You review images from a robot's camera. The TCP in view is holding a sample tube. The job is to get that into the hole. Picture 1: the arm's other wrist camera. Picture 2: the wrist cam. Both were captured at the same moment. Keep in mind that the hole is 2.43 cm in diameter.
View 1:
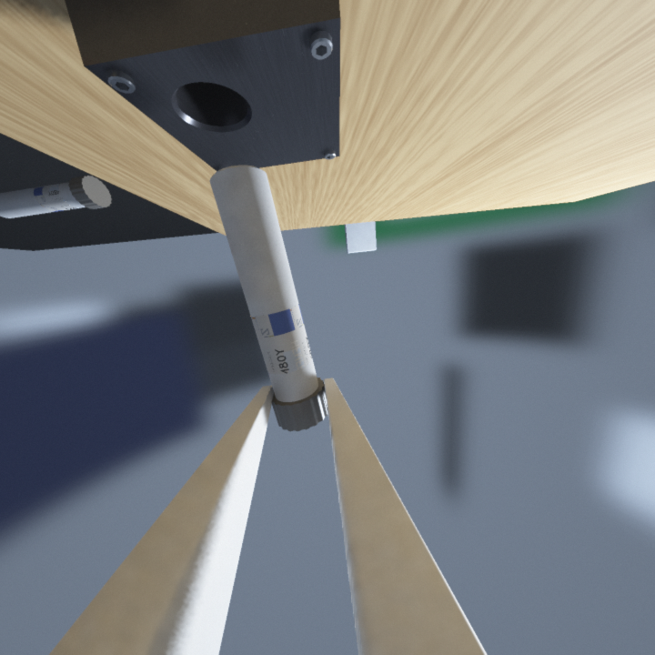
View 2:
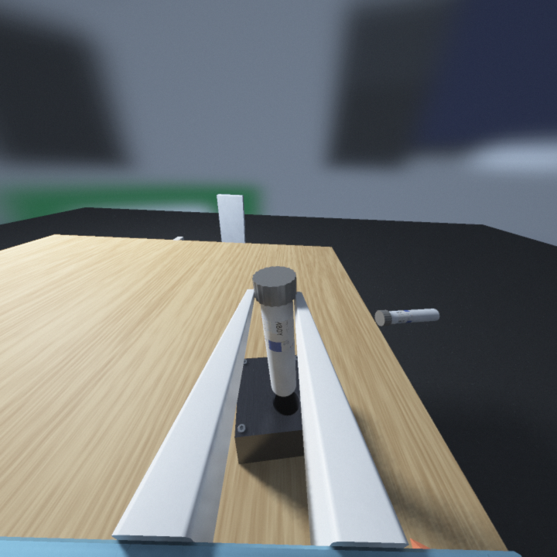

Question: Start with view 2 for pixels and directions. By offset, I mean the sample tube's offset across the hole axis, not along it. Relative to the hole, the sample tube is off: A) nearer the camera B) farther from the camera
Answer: B

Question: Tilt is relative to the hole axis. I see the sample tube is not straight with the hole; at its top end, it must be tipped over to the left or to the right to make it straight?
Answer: It must be tipped to the right.

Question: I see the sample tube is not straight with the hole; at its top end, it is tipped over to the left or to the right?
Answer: It is tipped to the left.
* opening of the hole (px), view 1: [214, 110]
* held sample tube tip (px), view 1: [238, 176]
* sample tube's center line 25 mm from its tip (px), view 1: [256, 241]
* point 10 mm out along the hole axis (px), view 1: [220, 142]
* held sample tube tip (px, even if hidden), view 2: [283, 384]
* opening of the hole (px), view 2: [286, 400]
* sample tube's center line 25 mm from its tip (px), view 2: [282, 366]
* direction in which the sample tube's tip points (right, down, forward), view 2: [0.07, 0.87, 0.48]
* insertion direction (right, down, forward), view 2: [-0.04, 0.87, 0.49]
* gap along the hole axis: 21.5 mm
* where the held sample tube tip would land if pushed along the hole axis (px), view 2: [282, 398]
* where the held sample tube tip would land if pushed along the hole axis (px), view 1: [227, 113]
